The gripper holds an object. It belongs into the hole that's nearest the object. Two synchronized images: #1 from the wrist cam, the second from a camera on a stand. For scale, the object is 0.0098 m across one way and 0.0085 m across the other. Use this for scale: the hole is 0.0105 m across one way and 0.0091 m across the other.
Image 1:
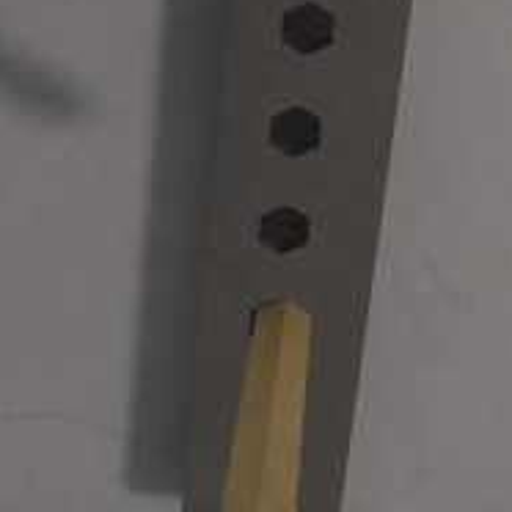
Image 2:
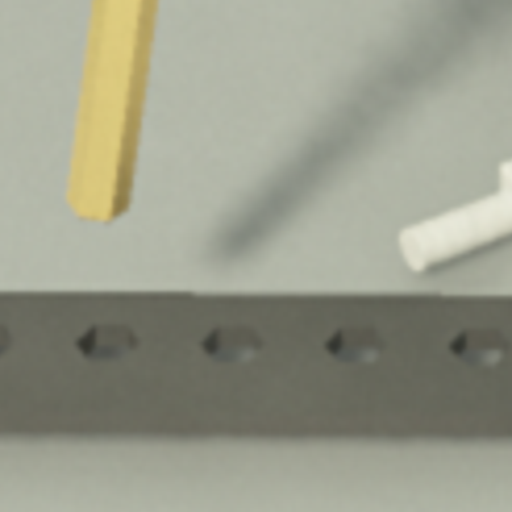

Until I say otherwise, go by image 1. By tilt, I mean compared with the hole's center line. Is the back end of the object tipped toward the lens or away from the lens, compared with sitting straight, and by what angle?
Toward the lens, 10.2°
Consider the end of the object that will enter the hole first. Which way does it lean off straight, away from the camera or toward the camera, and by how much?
Away from the camera, 10.2°
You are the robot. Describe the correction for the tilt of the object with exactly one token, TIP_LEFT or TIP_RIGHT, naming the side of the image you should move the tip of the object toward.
TIP_LEFT
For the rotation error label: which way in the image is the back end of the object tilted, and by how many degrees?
Left, 3.3°
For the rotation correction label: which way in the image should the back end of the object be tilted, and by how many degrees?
Right, 3.3°
